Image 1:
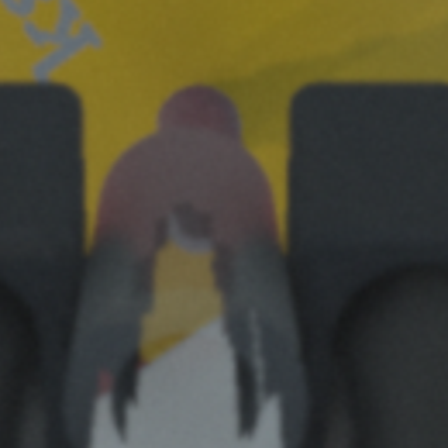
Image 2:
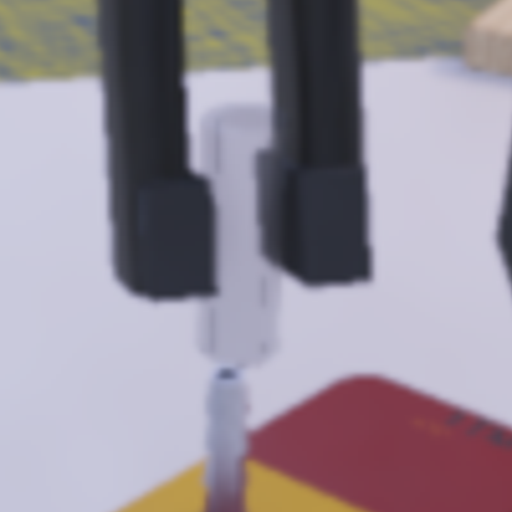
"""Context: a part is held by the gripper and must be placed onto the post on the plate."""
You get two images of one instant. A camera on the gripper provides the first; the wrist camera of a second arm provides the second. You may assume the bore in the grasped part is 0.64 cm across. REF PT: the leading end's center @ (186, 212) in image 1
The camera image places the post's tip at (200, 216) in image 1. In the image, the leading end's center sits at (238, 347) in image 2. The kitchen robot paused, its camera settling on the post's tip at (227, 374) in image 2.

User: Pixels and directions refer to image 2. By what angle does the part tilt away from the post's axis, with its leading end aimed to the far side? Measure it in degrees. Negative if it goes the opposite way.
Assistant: +2
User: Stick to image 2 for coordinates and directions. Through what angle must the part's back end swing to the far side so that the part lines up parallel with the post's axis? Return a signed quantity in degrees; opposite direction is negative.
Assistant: +2
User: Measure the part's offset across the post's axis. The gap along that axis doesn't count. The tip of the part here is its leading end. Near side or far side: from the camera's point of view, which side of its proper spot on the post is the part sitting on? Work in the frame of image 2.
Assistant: Near side
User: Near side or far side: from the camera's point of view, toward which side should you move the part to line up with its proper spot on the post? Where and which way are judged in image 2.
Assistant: Far side
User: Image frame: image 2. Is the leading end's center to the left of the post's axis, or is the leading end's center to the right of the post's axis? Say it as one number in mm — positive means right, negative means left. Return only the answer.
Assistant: +1
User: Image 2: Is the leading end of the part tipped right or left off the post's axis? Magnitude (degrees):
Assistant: 1° left
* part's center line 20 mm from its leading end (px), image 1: (186, 318)
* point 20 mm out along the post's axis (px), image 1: (203, 334)
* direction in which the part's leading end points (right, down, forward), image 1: [0.00, -0.29, 0.96]
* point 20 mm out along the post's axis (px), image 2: (229, 232)
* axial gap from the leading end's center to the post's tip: 5 mm
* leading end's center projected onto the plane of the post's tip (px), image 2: (237, 380)
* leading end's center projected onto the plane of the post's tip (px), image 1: (186, 189)
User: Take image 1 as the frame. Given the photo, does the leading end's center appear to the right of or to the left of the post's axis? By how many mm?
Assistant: 1 mm left
